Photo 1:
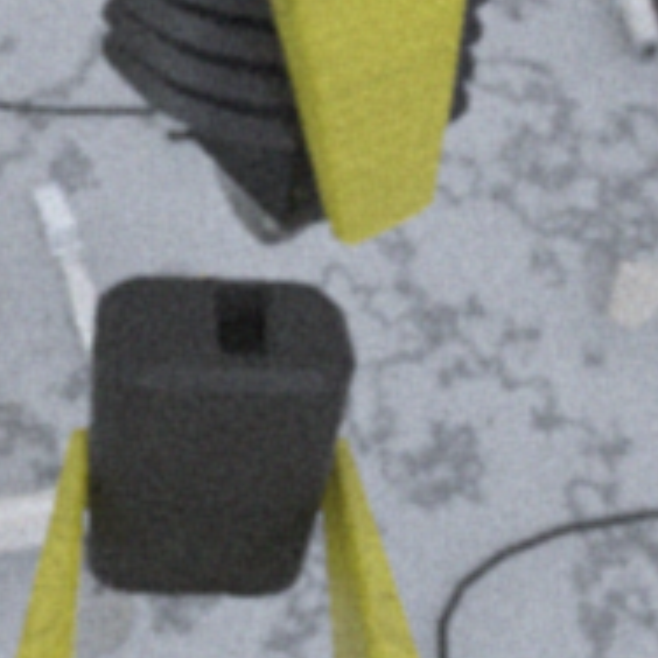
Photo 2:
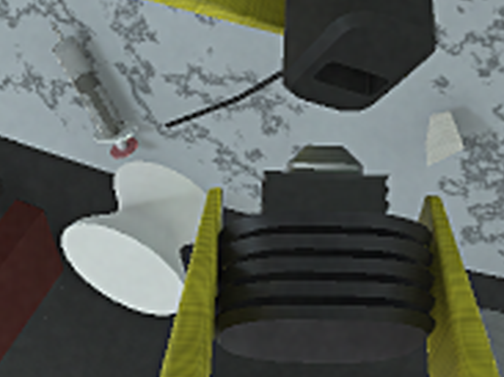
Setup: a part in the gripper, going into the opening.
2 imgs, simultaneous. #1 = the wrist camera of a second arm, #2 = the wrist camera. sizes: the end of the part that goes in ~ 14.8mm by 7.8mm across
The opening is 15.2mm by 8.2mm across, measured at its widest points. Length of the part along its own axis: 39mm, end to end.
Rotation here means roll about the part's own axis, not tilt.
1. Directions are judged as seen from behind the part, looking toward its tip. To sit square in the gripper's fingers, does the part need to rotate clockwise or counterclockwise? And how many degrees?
0 deg
